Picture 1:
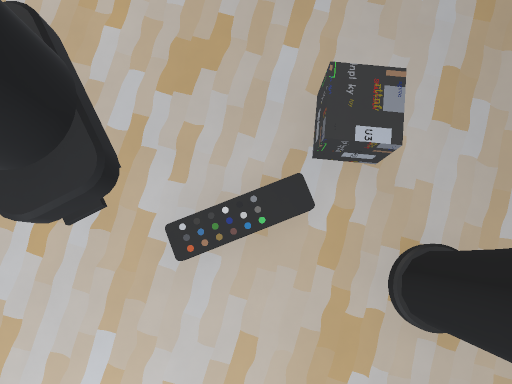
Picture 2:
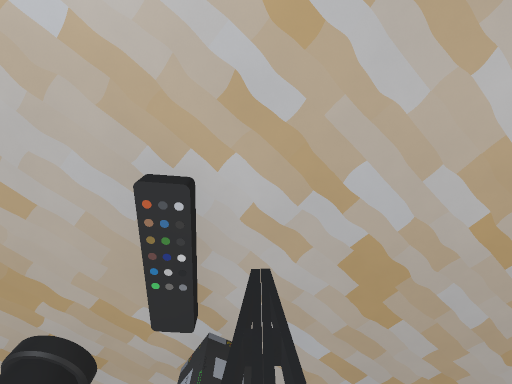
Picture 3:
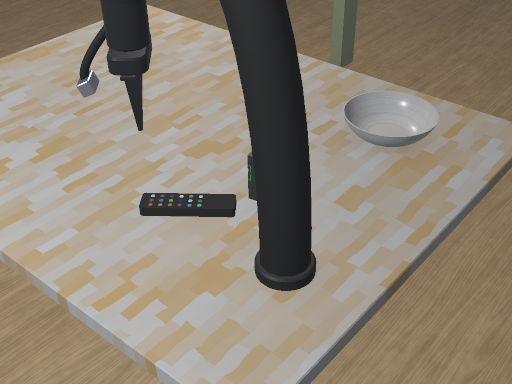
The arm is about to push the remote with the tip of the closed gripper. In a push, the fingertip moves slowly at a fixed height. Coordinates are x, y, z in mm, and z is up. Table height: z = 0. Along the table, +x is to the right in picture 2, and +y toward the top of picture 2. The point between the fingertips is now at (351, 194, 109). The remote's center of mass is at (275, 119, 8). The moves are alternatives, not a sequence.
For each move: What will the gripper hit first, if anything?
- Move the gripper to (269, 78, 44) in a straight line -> Nothing
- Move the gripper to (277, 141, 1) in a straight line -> The remote
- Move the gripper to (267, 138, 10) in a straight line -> The remote
